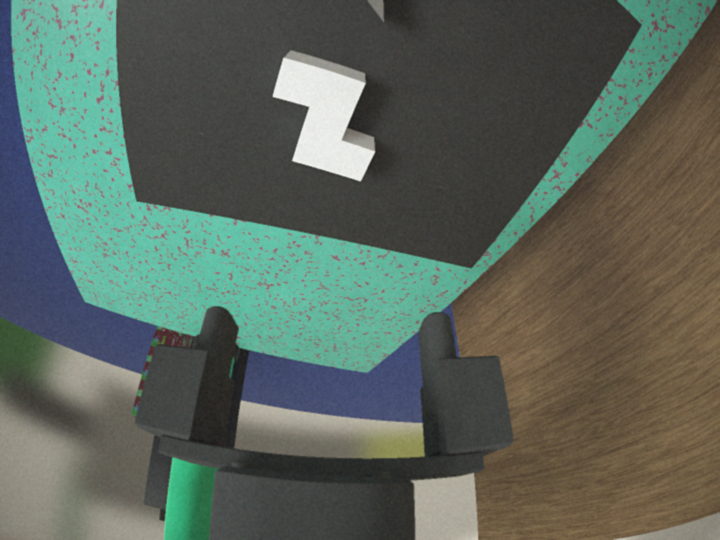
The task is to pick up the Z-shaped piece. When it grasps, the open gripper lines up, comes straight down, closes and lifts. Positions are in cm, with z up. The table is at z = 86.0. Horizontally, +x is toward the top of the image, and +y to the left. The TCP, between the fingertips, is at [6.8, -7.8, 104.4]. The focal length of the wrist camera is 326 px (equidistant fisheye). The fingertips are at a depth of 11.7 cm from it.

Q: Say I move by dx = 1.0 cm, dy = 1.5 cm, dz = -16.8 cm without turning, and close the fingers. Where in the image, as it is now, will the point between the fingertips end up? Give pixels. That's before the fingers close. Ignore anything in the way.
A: [324, 107]

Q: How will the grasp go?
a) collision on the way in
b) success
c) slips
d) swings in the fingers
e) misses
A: b

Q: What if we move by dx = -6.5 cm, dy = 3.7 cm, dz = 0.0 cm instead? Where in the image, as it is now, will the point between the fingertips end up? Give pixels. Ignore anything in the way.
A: [270, 378]

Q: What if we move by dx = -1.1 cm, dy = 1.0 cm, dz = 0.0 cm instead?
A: [302, 335]
